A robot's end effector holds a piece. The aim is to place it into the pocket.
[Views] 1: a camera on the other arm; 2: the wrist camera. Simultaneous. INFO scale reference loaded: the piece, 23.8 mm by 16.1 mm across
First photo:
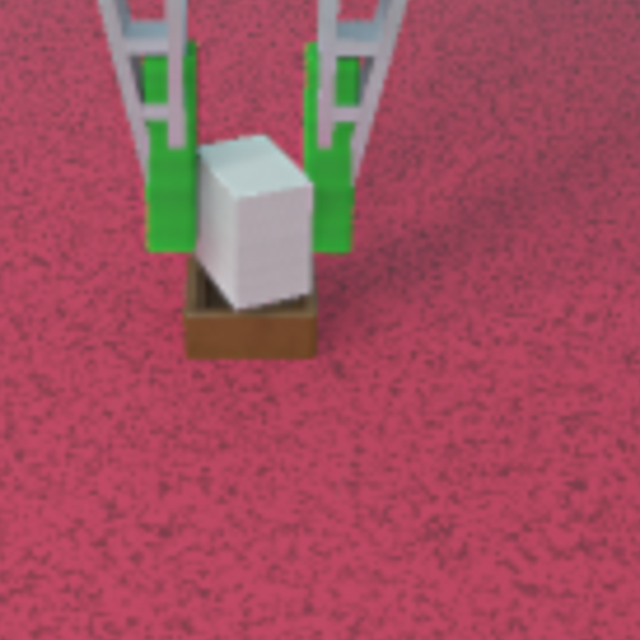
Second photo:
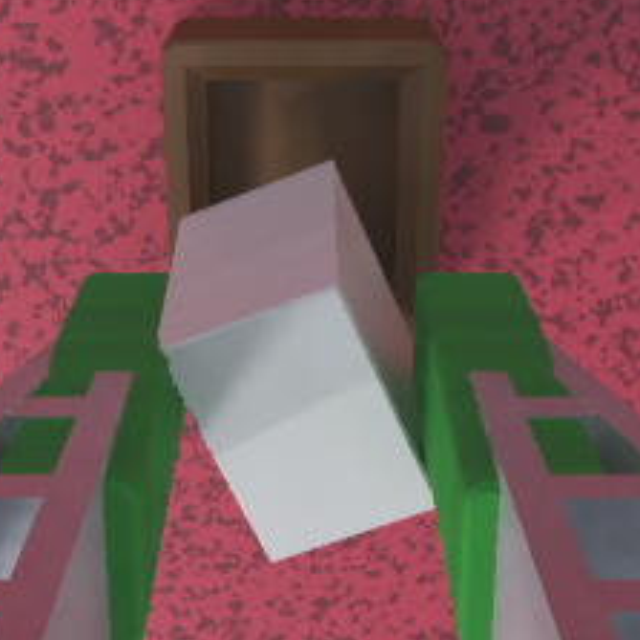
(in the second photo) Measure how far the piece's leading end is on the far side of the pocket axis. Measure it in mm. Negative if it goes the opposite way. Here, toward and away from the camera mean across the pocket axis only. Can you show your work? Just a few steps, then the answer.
The second photo: leading end at (303, 287), pocket at (303, 214)
The first photo: leading end at (250, 274), pocket at (250, 274)
Let g be the gap along the axis, d the offset away from the second photo's camera, and s the offset to the right in the second photo
s ≈ 0.0 mm
In the second photo it looks 7.4 mm out along the axis: 0.36 g + 0.93 d = 7.4
In the first photo it looks 0.1 mm out along the axis: 0.89 g - 0.46 d = 0.1
Solving: g = 3.5 mm, d = 6.6 mm
Answer: 6.6
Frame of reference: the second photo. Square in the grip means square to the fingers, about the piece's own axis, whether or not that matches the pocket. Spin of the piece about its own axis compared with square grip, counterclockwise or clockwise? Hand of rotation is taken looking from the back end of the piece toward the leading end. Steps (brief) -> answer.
Across its leading end, its midline runs from (230, 314) to (377, 259)
Square in the fingers, that would run from (223, 287) to (383, 287)
So it's rolled about 23° counterclockwise
Answer: Counterclockwise
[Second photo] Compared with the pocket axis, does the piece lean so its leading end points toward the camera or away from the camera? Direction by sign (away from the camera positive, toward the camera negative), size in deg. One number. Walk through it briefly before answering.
If it were straight, the piece would be seen about 24° from end-on
It's seen about 28° from end-on
Its back end leans 28 - 24 = 4° away from the camera, so its leading end points toward the camera
Answer: -4
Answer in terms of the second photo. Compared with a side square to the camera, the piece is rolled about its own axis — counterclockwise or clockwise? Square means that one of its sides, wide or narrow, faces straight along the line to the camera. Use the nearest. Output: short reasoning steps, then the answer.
Across its leading end, its midline runs from (230, 314) to (377, 259)
Square to the camera, that would run from (223, 287) to (383, 287)
So it's rolled about 23° counterclockwise
Answer: Counterclockwise
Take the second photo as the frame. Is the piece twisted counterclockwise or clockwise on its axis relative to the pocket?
Counterclockwise
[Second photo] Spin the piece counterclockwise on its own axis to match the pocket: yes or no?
No
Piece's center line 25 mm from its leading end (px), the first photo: (250, 167)
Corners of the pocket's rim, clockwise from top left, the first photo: (208, 247), (293, 247), (297, 305), (204, 305)
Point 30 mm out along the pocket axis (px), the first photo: (251, 145)
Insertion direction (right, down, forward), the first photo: [-0.05, 0.85, 0.53]
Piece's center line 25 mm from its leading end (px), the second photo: (302, 427)
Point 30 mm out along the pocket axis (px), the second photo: (303, 347)
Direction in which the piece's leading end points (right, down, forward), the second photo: [0.00, -0.46, 0.89]
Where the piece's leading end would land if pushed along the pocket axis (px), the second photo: (303, 273)
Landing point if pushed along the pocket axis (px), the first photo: (250, 289)
